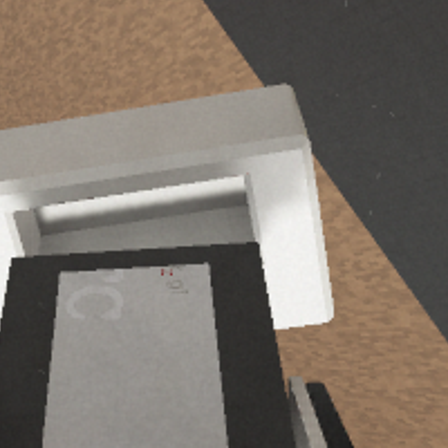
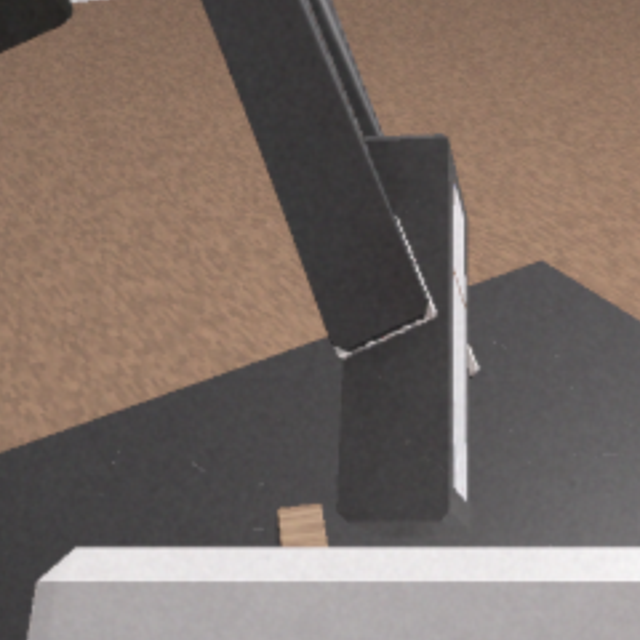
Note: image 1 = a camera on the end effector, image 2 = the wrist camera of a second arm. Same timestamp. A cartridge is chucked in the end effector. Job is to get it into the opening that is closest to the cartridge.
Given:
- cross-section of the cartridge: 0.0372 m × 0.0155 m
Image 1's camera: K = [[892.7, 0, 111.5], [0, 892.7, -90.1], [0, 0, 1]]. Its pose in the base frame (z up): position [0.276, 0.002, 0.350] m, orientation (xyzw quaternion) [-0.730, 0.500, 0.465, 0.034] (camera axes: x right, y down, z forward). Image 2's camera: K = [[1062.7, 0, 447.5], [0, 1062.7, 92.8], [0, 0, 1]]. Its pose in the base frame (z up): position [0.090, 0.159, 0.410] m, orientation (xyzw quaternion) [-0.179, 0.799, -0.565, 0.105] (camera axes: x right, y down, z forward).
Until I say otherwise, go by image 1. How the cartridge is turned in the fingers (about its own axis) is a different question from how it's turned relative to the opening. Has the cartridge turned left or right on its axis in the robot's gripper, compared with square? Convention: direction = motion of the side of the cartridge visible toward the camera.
left
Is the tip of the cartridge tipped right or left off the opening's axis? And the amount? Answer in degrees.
1° right
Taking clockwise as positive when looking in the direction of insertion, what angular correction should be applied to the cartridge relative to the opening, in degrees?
-6°
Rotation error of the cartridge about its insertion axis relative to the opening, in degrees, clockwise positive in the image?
+6
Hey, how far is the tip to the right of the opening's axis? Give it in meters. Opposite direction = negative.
0.000
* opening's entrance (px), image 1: [136, 238]
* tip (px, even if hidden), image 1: [138, 283]
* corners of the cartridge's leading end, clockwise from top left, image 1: [21, 257], [249, 242], [253, 308], [32, 321]
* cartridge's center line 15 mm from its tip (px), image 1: [139, 365]
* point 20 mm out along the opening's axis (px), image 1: [138, 337]
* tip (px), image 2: [409, 530]
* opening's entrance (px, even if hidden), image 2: [408, 602]
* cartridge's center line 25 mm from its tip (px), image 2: [412, 363]
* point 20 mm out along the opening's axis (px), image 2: [411, 459]
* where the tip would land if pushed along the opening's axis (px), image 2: [408, 602]
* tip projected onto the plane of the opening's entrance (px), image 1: [137, 237]
